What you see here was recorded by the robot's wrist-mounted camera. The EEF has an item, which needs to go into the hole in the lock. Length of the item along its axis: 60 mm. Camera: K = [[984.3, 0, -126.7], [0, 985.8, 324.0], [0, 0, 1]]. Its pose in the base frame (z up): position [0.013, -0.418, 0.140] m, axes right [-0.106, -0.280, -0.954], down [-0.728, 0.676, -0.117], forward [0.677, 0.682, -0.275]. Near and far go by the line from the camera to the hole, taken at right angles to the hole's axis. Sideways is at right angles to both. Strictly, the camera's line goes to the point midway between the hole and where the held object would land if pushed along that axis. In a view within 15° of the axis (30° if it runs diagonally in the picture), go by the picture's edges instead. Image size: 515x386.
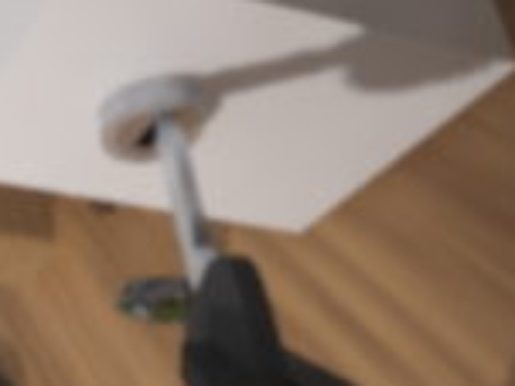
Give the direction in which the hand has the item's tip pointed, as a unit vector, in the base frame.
[0.98, -0.18, -0.02]
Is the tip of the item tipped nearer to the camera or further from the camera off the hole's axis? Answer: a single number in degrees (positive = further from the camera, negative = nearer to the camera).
6
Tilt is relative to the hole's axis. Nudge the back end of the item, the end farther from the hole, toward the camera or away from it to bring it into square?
Away from it
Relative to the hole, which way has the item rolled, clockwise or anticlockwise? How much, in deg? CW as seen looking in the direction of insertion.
Can't tell exactly from this view: probably between 7° anticlockwise and 42° anticlockwise. A closer look or another angle would help.
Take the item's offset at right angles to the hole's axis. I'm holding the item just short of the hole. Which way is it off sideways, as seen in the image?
Right.
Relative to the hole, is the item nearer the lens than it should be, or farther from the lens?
Nearer
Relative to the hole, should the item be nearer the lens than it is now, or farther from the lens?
Farther
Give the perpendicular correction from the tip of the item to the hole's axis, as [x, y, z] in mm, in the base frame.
[1.1, 3.6, 0.0]
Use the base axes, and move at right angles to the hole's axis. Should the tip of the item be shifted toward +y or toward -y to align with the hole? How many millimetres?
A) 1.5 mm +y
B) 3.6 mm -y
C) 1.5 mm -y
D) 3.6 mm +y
D
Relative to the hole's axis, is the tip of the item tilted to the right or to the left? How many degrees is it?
3° left
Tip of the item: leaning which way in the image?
Left
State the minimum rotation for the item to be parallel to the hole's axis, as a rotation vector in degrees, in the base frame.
[0, -1, -7]
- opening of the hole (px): [152, 133]
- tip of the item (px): [165, 121]
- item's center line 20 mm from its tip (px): [190, 215]
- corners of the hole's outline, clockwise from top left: [156, 118], [173, 121], [149, 148], [132, 145]
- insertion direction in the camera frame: [-0.02, -0.90, 0.45]
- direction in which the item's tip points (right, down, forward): [-0.03, -0.84, 0.55]
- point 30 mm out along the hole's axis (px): [180, 290]
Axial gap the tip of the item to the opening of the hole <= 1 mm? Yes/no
yes
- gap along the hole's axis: 0.3 mm
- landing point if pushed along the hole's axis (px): [164, 119]
